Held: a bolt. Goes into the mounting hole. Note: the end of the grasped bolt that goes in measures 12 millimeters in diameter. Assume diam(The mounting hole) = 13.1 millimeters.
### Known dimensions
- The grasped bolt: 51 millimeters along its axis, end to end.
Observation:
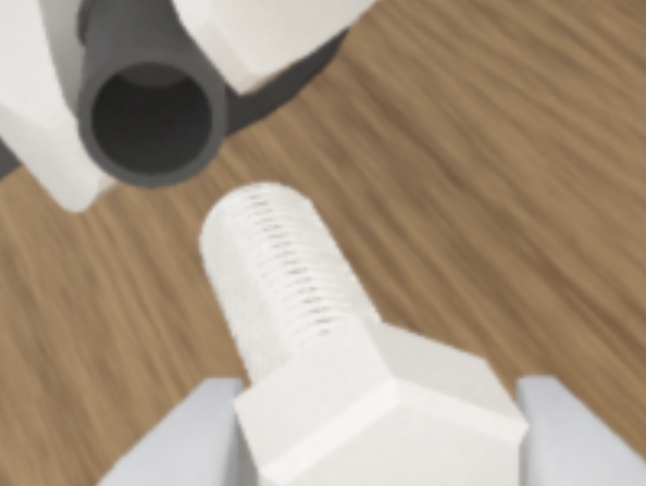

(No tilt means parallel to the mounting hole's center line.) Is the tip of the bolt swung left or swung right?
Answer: It's swung left.
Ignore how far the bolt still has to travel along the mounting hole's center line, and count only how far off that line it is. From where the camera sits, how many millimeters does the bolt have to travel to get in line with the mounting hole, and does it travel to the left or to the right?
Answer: 10.4 mm, to the left
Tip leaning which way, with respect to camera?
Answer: Away from the camera.
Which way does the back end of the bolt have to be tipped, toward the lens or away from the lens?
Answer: Away from the lens
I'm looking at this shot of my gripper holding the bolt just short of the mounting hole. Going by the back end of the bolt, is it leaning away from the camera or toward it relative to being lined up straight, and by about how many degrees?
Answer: Toward the camera, 2.5°
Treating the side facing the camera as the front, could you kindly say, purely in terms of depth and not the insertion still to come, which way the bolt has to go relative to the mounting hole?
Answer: Toward the front
